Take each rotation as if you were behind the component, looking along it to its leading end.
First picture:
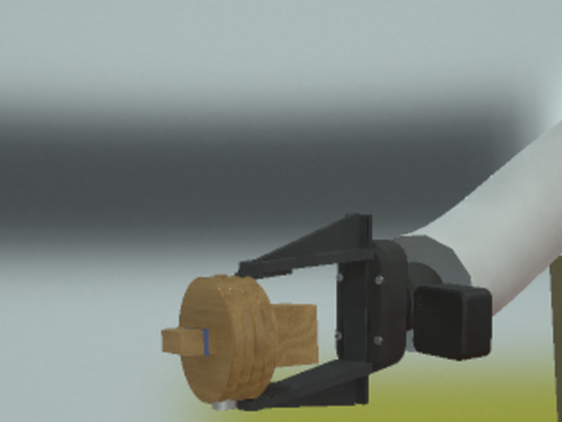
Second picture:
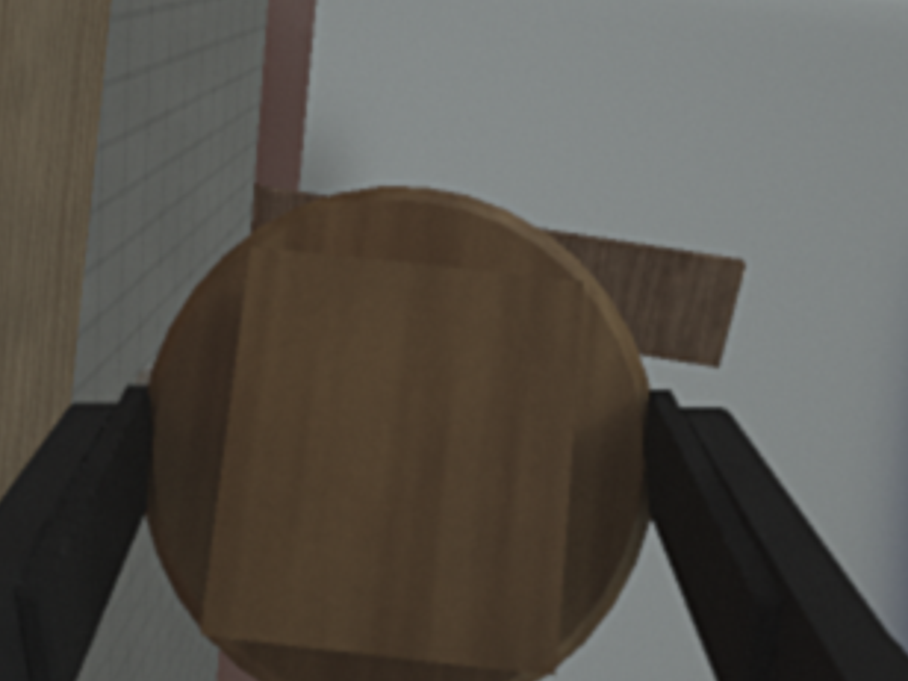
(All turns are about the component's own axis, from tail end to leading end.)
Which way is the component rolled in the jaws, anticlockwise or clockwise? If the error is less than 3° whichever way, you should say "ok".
Clockwise

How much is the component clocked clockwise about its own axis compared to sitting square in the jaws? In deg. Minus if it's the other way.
+6
